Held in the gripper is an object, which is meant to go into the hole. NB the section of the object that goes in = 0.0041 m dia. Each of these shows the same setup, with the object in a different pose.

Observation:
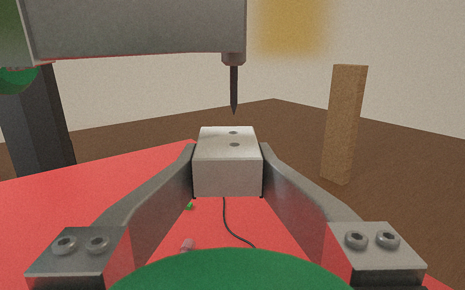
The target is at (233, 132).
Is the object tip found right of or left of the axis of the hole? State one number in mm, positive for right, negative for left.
0
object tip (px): (233, 114)
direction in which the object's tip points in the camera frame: [0.00, 0.93, 0.37]
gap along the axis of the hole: 11 mm

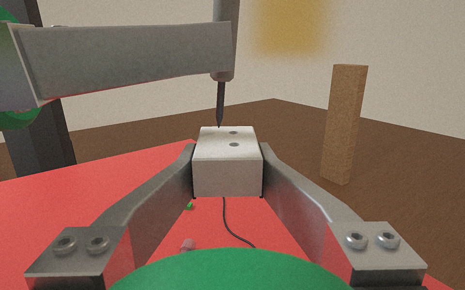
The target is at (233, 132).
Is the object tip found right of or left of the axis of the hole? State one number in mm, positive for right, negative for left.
-8
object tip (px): (218, 127)
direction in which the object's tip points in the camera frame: [-0.08, 0.93, 0.36]
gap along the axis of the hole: 3 mm

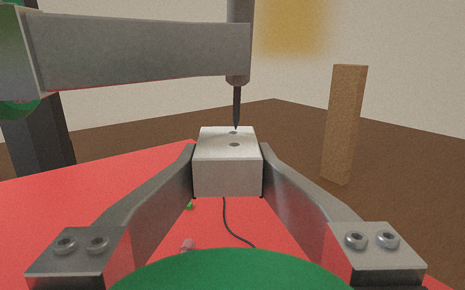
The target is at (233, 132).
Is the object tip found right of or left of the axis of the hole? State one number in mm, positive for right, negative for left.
1
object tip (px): (235, 129)
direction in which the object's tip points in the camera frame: [-0.03, 0.88, 0.48]
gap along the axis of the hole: 1 mm

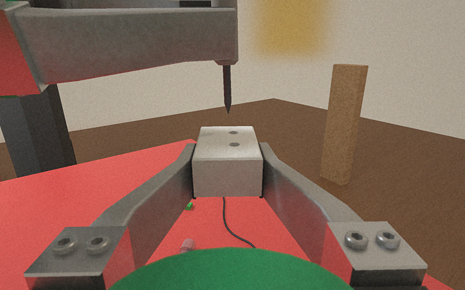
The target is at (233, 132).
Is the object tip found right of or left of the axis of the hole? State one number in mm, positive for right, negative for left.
-3
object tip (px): (228, 113)
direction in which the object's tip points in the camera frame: [0.03, 0.93, 0.36]
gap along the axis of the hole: 11 mm

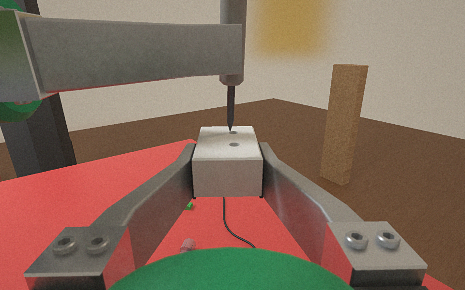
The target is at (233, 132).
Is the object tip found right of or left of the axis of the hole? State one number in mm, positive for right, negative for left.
-2
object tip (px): (230, 131)
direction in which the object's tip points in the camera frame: [-0.03, 0.92, 0.39]
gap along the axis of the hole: 1 mm
